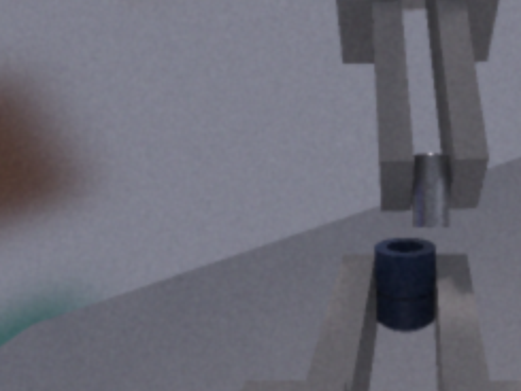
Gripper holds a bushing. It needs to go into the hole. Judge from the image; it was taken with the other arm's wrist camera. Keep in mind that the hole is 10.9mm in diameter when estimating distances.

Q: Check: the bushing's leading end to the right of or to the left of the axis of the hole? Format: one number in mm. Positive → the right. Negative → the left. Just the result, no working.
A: 7.4
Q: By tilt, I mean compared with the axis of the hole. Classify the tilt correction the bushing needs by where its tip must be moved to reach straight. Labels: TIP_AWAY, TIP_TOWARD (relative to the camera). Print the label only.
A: TIP_AWAY
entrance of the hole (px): [405, 246]
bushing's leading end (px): [430, 226]
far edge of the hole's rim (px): [405, 240]
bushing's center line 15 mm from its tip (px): [430, 174]
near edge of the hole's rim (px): [404, 252]
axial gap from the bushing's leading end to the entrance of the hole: 5.4 mm
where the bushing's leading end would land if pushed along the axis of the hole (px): [430, 244]
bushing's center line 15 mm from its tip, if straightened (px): [431, 174]
